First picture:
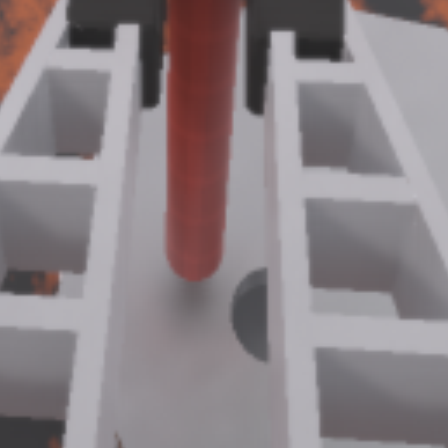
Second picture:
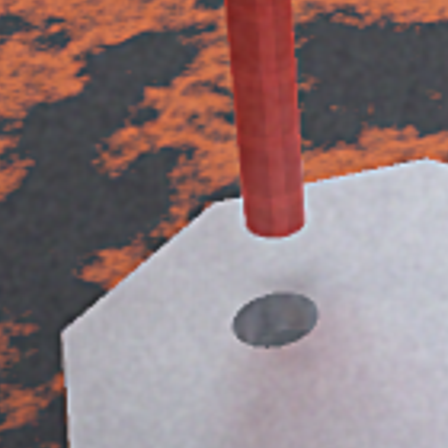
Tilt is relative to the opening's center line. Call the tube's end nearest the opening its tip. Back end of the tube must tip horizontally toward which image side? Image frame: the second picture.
Left
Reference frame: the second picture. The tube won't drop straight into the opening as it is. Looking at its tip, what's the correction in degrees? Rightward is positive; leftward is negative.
+6.7°
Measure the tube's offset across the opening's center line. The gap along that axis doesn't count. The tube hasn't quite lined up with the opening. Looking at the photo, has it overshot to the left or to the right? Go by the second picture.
It has overshot to the right.
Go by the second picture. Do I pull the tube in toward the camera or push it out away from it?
Pull it in toward the camera, 13.6 mm.
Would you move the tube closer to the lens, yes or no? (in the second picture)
Yes
